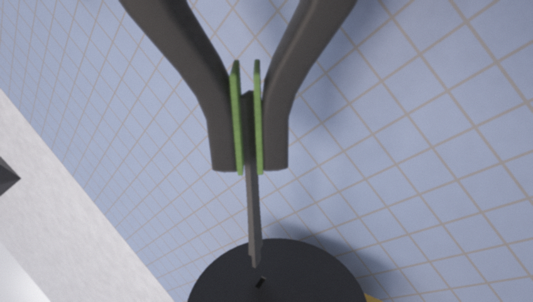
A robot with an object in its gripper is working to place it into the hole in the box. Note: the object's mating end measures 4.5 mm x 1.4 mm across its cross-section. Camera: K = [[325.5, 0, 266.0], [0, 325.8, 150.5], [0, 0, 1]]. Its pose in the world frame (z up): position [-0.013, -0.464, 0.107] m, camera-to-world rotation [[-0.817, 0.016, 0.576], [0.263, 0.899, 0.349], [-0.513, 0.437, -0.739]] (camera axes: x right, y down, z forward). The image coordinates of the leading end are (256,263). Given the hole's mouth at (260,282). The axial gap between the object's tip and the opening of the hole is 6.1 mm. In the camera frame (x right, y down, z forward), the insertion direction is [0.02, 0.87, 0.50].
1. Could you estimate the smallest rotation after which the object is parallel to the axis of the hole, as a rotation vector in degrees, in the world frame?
[0, 0, 0]

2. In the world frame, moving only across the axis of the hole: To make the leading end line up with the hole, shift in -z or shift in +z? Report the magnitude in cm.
0.3 cm +z

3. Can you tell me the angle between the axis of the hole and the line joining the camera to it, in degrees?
38.3

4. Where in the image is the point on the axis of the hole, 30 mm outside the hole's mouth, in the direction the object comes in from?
(257,223)

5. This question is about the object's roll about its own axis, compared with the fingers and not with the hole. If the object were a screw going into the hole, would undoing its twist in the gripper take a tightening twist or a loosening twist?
It would take a loosening twist of 26.8 degrees.

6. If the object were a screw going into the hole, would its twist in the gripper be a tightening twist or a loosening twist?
It would be a tightening twist of 26.8 degrees.

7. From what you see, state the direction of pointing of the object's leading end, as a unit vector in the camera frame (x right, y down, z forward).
[0.02, 0.87, 0.50]

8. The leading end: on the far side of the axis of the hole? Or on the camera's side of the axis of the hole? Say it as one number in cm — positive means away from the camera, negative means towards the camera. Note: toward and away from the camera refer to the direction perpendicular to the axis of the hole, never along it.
0.4

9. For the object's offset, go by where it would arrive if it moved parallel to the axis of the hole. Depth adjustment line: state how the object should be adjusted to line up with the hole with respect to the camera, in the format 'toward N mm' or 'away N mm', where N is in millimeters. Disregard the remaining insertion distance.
toward 4 mm

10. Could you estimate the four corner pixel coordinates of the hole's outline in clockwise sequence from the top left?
(261,276), (265,278), (258,288), (254,286)

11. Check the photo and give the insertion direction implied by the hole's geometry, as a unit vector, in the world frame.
[0.28, 0.96, 0.00]

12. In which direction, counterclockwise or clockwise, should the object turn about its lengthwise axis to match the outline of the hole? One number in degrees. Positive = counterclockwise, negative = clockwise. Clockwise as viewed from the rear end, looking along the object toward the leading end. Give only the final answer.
-4.8
